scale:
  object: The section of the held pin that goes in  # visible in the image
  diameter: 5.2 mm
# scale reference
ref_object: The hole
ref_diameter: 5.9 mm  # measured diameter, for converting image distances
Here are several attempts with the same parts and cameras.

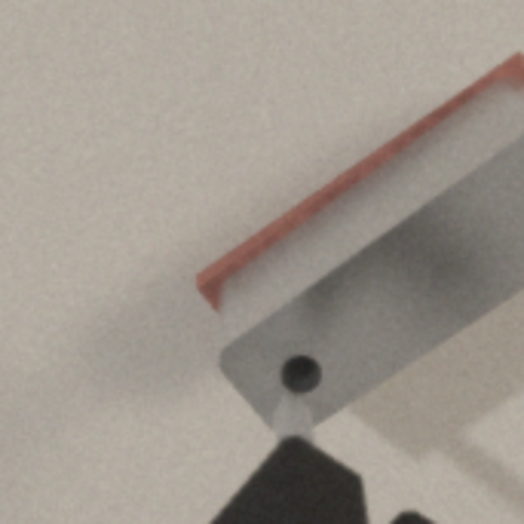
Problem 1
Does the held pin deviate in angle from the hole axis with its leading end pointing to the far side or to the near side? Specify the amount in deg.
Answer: 2 deg to the far side
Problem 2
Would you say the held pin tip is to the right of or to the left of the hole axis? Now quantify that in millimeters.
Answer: 1.9 mm left
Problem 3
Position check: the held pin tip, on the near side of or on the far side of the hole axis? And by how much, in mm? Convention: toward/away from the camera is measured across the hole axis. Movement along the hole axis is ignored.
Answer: 1.9 mm to the far side
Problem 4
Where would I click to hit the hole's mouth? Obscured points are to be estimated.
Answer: (301, 374)
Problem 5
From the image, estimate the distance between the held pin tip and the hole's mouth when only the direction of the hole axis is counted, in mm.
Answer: 1.2

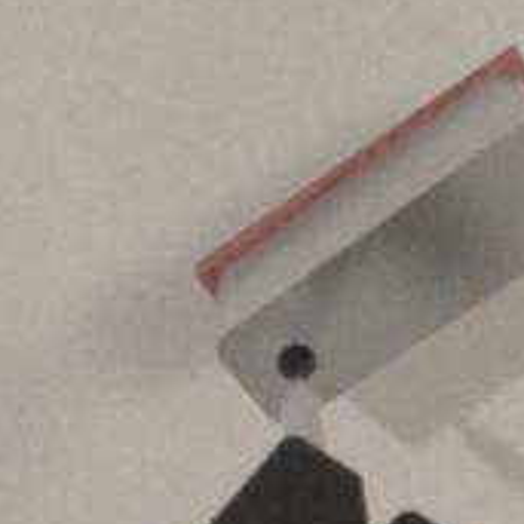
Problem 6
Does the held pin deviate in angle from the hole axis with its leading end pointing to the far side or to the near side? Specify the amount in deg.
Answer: 0 deg
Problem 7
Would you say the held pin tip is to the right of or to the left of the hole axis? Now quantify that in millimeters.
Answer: 0.0 mm
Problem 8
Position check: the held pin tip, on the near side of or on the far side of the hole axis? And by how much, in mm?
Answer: 0.0 mm
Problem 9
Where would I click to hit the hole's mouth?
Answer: (297, 362)
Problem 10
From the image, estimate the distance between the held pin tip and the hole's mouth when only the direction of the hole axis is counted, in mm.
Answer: 5.1

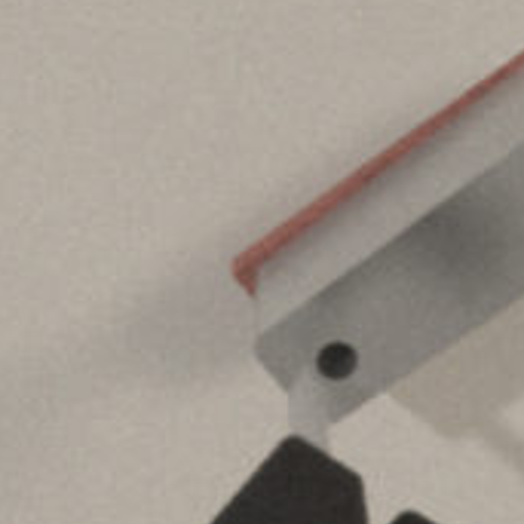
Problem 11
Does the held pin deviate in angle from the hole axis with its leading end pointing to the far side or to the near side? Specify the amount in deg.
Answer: 1 deg to the near side
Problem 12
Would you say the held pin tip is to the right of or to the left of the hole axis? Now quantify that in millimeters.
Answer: 4.3 mm left
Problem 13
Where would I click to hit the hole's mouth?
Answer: (337, 361)
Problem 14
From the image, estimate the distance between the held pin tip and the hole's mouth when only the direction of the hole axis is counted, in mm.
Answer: 2.0
